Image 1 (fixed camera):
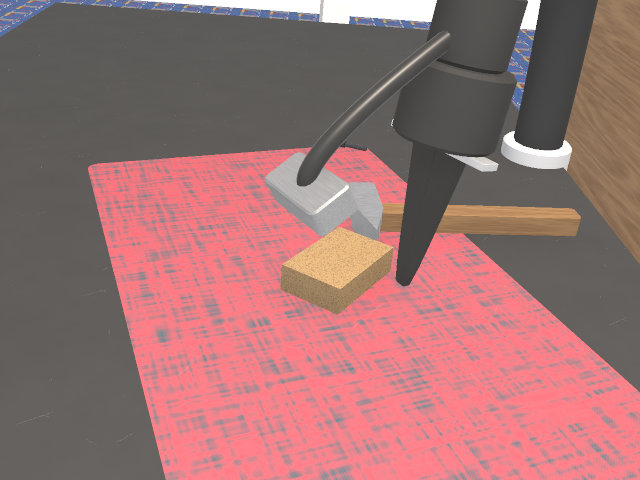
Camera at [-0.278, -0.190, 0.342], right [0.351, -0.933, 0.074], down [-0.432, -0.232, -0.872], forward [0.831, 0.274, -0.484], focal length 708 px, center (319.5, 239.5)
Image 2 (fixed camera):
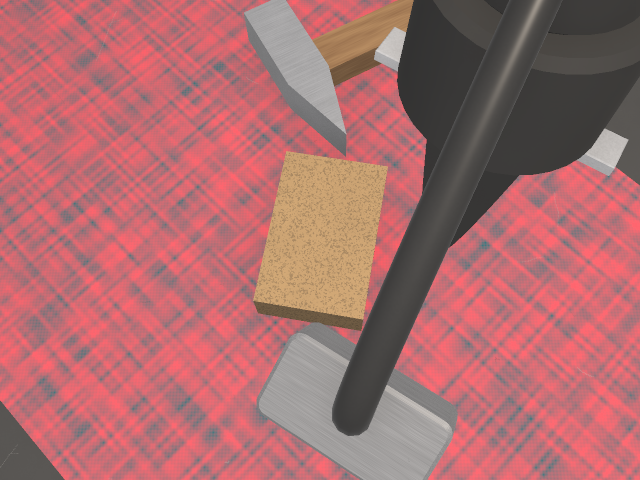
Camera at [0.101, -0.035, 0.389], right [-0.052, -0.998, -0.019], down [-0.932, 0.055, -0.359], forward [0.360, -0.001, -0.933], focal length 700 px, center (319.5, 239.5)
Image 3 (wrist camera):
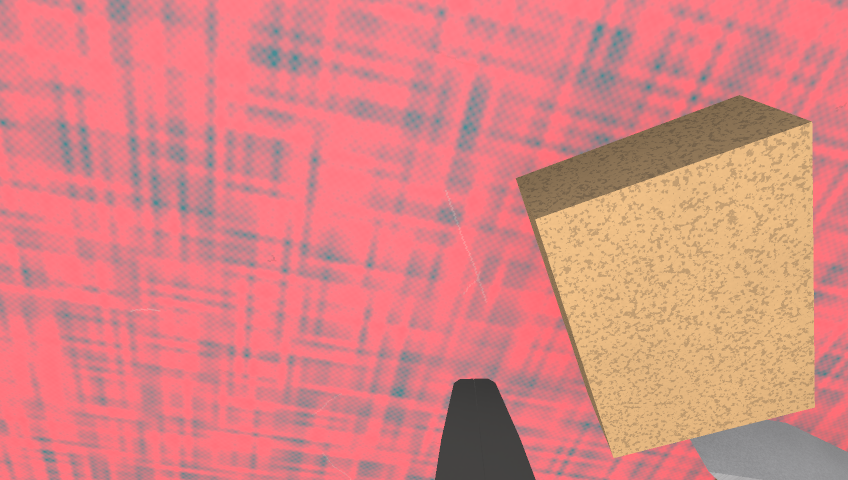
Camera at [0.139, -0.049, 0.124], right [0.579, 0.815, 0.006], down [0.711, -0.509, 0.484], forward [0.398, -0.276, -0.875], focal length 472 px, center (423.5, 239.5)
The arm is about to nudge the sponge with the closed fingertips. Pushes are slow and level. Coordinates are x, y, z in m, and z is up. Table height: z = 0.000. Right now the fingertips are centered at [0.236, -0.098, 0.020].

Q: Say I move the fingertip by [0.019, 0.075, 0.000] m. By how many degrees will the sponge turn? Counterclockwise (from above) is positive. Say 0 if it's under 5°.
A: 26

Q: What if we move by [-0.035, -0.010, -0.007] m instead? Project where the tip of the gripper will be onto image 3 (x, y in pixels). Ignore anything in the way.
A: [377, 307]

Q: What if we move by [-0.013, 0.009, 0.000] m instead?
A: [477, 342]

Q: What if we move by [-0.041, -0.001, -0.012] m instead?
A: [389, 269]

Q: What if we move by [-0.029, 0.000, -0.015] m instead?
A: [417, 288]
